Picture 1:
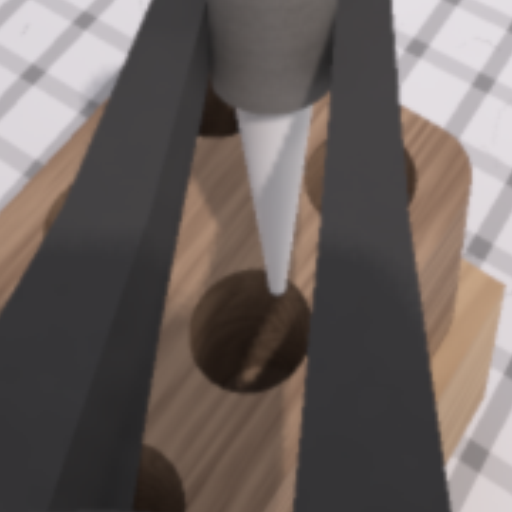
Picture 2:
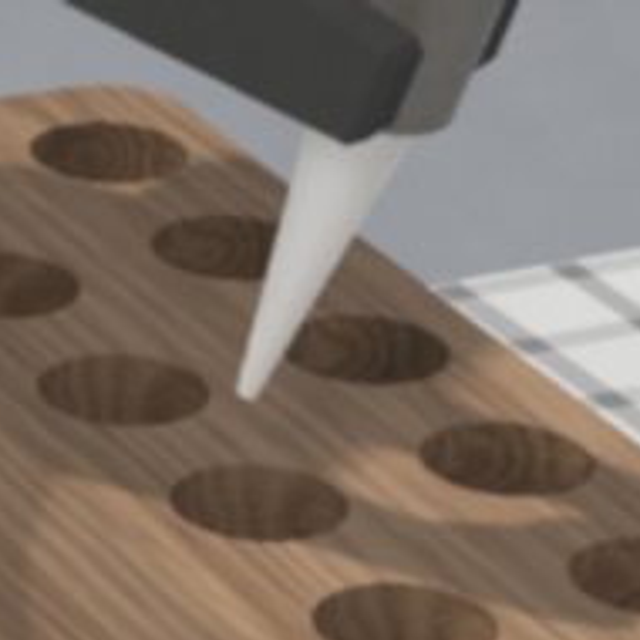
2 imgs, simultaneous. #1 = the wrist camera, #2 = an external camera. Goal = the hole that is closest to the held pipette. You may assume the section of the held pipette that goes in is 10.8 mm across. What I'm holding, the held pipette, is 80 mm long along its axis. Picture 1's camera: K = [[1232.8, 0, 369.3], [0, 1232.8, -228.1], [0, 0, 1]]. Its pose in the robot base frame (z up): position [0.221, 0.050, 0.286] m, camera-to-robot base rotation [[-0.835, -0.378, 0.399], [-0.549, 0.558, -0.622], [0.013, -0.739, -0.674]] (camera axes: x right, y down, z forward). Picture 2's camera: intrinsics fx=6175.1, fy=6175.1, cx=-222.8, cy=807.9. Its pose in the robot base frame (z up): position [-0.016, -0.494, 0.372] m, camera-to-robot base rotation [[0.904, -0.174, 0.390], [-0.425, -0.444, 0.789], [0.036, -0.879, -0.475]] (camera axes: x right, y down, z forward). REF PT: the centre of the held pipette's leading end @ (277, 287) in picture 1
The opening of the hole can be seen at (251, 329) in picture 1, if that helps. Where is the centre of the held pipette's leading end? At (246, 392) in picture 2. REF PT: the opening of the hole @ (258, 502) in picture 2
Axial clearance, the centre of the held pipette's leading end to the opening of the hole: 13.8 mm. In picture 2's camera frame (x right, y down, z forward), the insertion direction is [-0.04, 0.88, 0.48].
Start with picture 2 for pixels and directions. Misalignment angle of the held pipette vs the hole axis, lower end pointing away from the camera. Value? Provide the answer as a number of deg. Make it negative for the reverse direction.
8
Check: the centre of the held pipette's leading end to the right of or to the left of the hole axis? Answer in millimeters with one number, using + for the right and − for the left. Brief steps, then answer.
Lower end at (246, 392), hole at (258, 502)
Gap along the axis ≈ 13.8 mm
Pushed straight in, it lands at (237, 517)
Its miss has a component of 20.7 px to the left
Scale that way ≈ 9.92 px/mm
Offset = 20.7 / 9.92 = 2.1 mm
Final answer: -2.1
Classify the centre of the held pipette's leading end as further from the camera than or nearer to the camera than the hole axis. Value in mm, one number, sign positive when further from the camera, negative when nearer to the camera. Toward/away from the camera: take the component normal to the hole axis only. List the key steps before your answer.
Picture 2: lower end at (246, 392), hole at (258, 502)
Picture 1: lower end at (277, 287), hole at (251, 329)
Let g be the gap along the axis, d the offset away from picture 2's camera, and s the offset to the right in picture 2
s ≈ -2.1 mm
In picture 2 it looks 10.8 mm out along the axis: 0.9 g + 0.43 d = 10.8
In picture 1 it looks 4.3 mm across the axis (right is positive): -0.97 d - 0.26 s = 4.3
Solving: g = 13.8 mm, d = -3.9 mm
Final answer: -3.9
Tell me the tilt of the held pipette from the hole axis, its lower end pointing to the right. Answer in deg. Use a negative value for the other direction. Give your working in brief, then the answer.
Lower end at (246, 392)
30 mm back along its center line: (350, 147)
If it were straight, that would be at (269, 112)
The difference has a component of 83.8 px to the right
At about 10.32 px/mm, that's 83.8 / 10.32 = 8.1 mm
Its top leans asin(8.1 / 30) = 16° that way, so its lower end points to the left
Final answer: -16
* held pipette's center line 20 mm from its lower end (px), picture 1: (275, 177)
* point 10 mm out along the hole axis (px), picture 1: (247, 298)
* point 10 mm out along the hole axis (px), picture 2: (266, 413)
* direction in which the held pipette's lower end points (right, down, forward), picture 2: [-0.29, 0.75, 0.59]
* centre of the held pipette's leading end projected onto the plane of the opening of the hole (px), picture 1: (281, 330)
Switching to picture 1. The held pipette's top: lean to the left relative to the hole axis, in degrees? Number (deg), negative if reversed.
-3
